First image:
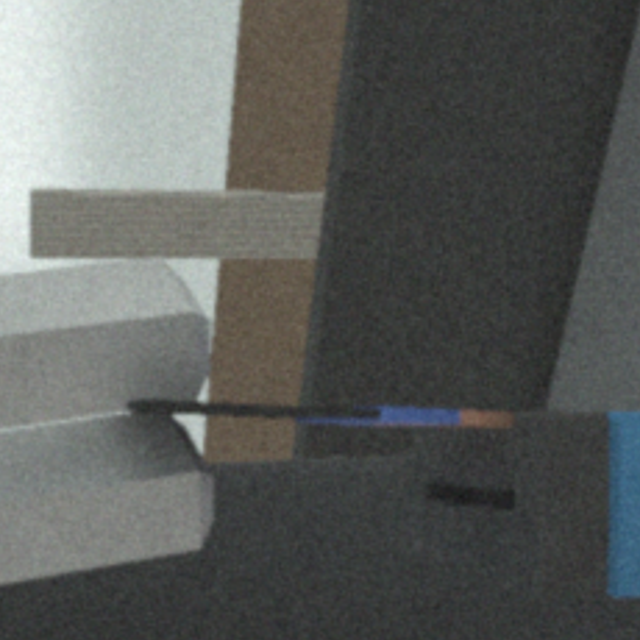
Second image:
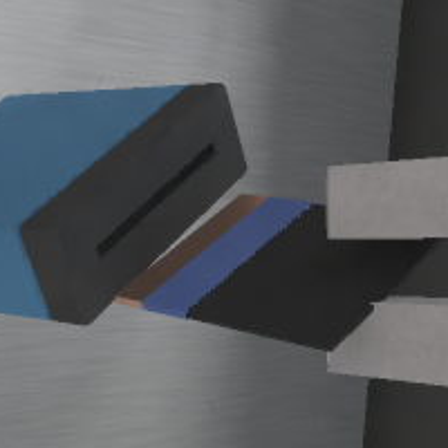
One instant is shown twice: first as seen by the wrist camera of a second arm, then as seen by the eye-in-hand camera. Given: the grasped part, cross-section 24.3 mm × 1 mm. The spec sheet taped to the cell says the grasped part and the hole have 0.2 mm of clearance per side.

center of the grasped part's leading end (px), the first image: (452, 420)
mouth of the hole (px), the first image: (465, 495)
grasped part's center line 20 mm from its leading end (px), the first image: (209, 409)
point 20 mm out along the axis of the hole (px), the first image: (221, 495)
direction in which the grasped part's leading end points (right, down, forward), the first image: [0.97, 0.03, 0.23]
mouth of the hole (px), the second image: (160, 197)
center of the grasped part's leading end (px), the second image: (181, 246)
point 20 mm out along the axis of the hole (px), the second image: (321, 202)
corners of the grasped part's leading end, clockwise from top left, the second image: (114, 295), (240, 193), (242, 200), (116, 302)
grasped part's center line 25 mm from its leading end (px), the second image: (379, 279)
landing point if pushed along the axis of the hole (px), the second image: (171, 245)
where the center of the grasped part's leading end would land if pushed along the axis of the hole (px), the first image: (468, 420)
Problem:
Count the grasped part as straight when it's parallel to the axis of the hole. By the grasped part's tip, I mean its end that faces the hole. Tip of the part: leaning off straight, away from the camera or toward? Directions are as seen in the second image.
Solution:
Away
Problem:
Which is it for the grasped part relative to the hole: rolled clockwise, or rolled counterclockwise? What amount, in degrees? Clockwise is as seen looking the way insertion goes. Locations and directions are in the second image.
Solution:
clockwise, 1°
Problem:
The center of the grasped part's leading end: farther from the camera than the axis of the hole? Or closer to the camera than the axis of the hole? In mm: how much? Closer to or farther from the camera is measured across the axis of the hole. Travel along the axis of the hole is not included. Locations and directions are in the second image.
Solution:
farther, 2.8 mm
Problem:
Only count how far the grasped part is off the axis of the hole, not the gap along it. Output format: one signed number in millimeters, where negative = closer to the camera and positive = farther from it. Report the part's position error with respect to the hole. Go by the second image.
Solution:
2.8
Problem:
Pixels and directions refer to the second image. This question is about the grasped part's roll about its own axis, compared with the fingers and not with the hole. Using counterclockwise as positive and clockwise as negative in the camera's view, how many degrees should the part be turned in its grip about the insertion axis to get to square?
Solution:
-29°
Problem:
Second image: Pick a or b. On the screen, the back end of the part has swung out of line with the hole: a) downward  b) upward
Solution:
a
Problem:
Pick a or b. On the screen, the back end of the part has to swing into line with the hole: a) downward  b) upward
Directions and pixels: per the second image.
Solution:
b
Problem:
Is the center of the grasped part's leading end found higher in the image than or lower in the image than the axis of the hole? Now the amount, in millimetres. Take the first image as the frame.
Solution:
higher, 6.1 mm
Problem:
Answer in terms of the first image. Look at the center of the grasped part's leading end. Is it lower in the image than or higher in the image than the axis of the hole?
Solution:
higher
